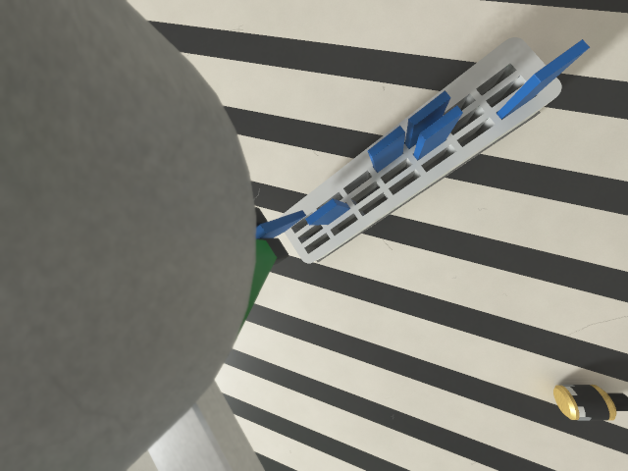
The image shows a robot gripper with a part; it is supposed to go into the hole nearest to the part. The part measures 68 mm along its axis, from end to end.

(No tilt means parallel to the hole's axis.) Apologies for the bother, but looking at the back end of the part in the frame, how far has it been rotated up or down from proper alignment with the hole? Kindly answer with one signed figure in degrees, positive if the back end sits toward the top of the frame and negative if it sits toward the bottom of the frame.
-7°

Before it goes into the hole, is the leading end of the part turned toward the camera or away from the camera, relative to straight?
away

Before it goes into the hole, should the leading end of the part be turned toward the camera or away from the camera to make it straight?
toward

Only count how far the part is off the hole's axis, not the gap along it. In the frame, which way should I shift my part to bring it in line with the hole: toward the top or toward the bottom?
bottom

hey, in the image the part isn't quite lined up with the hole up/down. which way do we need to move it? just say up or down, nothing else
down
